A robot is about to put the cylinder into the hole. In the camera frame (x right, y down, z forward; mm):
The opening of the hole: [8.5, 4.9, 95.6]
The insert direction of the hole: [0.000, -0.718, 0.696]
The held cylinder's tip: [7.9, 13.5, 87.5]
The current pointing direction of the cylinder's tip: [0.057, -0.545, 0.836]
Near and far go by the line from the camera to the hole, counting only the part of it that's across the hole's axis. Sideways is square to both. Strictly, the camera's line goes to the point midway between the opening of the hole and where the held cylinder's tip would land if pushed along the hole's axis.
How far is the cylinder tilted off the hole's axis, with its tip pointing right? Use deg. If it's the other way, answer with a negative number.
2
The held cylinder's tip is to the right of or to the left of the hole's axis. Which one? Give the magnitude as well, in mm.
0.7 mm left
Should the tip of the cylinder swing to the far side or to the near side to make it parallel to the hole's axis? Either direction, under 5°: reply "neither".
Near side
